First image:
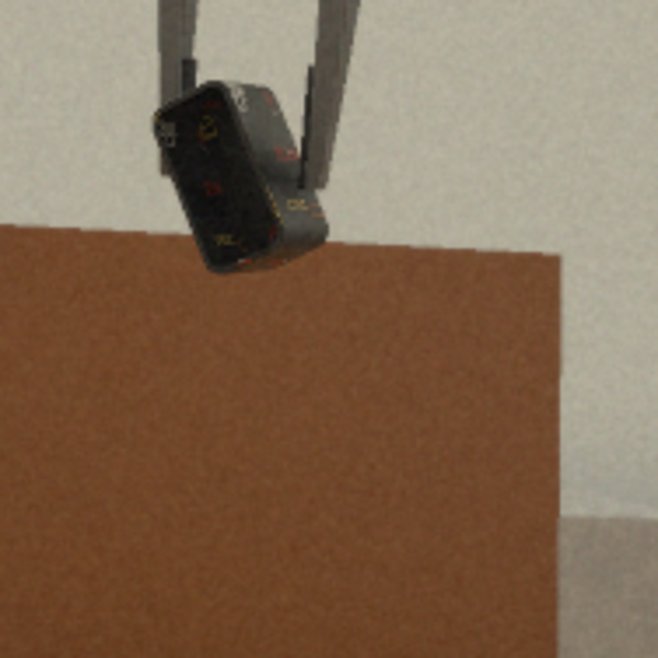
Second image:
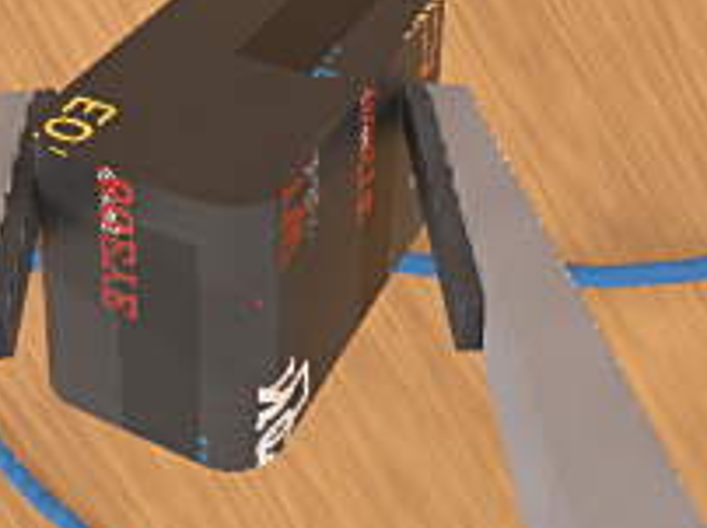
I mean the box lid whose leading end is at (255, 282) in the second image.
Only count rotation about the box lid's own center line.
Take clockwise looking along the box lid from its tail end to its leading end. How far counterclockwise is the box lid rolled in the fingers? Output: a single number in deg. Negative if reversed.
-29
